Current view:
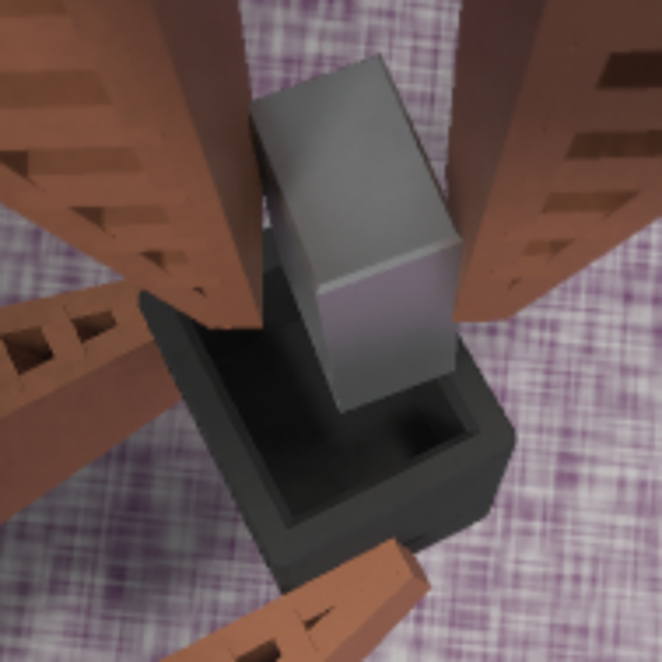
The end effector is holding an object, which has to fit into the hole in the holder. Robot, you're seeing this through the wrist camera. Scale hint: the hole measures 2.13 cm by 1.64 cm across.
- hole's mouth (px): (322,365)
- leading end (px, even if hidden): (365,316)
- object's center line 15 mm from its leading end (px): (355,225)
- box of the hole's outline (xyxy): [183, 225, 467, 515]
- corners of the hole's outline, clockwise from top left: (183,305), (350,225), (467,427), (292,515)
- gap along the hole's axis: 2 mm
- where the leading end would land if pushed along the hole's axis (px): (365,328)
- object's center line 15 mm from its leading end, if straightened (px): (363,225)
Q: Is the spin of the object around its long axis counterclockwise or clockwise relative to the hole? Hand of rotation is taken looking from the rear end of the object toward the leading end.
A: clockwise
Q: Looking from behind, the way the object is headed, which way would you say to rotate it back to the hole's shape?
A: Counterclockwise.
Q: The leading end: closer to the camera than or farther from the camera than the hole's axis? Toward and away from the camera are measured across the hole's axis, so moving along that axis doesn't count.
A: farther
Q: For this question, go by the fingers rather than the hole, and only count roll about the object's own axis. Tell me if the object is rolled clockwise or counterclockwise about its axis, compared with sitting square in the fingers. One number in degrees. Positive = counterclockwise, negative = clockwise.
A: 19.2
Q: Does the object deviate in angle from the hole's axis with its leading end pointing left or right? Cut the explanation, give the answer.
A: right
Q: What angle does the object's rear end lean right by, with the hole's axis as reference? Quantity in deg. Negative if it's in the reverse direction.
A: -2.2
